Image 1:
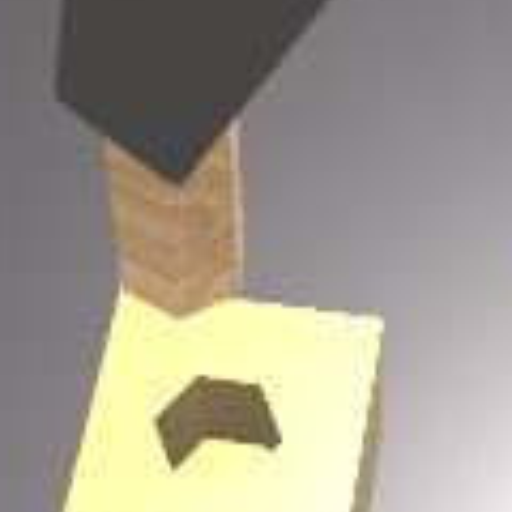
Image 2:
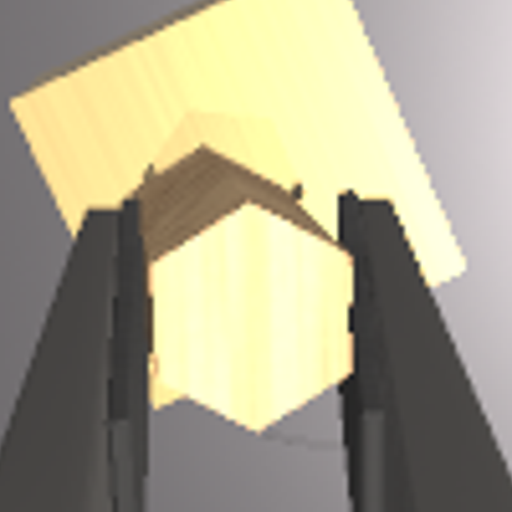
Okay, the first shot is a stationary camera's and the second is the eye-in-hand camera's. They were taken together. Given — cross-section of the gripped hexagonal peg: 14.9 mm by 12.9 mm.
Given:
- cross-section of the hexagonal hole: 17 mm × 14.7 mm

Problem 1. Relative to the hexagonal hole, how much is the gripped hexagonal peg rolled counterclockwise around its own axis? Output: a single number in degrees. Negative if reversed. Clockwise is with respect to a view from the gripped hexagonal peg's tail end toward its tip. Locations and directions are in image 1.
-23
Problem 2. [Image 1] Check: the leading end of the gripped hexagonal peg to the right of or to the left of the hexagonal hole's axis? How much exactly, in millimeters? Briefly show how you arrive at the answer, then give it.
Tip at (184, 266), hexagonal hole at (217, 430)
Gap along the axis ≈ 40.1 mm
Pushed straight in, it lands at (207, 429)
Its miss has a component of 10.7 px left
Scale that way ≈ 7.84 px/mm
Offset = 10.7 / 7.84 = 1.4 mm
Answer: 1.4 mm left
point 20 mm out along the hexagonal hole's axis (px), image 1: (207, 354)
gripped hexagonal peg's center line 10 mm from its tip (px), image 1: (179, 210)
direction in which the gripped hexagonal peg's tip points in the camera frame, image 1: [0.04, 0.63, 0.77]
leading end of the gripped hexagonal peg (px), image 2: (206, 232)
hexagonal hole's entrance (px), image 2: (223, 186)
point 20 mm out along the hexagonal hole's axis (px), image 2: (219, 213)
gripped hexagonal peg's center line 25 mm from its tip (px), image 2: (226, 268)
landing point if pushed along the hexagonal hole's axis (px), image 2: (216, 174)
